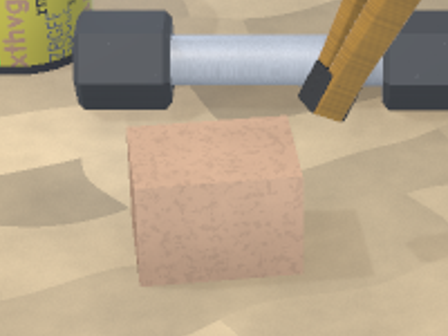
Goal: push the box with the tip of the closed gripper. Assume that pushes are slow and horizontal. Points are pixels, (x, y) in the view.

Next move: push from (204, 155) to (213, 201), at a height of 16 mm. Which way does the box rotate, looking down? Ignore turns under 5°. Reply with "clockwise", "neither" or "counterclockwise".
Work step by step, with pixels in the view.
In the view, it goes mostly down.
The center of mass is at (214, 200). Projected to the push's height, it's at (215, 216).
The push's line passes through the center of mass.
Pushing down, through the center of mass, slides it with almost no turn.
Answer: neither
